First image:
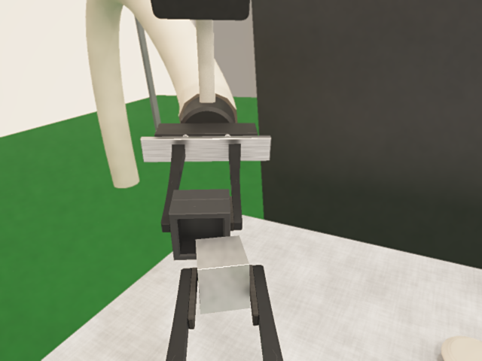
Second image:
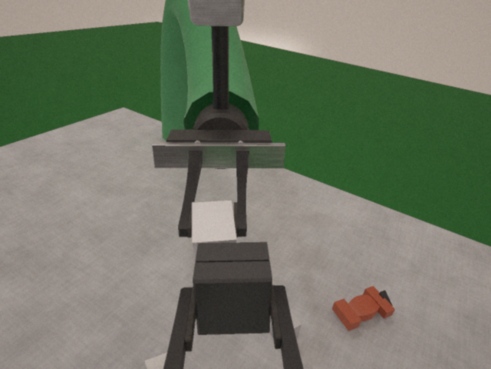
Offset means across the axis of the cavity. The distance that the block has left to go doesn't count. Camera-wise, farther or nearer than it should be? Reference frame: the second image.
Farther

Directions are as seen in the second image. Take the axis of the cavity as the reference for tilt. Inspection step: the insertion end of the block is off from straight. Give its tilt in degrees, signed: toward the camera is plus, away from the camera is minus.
-13°

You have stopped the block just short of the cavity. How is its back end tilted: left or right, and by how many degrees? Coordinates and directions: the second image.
Left, 6°

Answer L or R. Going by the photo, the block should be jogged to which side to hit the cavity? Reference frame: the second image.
R

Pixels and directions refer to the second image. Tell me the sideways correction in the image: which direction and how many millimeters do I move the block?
Right, 9 mm

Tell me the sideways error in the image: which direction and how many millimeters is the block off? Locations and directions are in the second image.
Left, 9 mm
